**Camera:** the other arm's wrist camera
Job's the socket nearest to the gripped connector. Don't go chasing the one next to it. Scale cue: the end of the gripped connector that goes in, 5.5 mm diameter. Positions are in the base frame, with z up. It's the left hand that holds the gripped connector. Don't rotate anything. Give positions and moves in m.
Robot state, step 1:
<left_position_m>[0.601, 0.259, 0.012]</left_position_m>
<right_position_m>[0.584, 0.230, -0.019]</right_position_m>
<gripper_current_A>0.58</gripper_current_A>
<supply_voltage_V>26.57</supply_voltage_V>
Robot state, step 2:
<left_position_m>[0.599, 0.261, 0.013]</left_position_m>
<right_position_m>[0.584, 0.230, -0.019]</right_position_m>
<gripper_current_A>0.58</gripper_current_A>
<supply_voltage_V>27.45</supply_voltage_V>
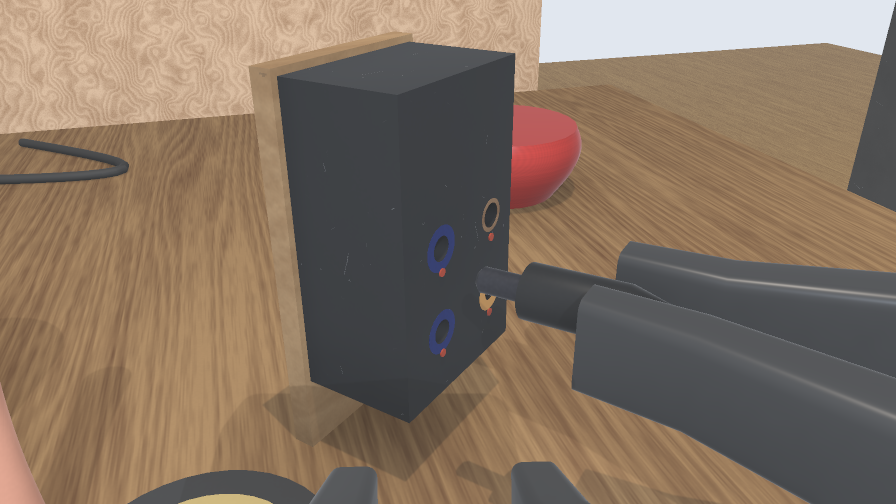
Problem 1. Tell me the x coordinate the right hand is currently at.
0.584
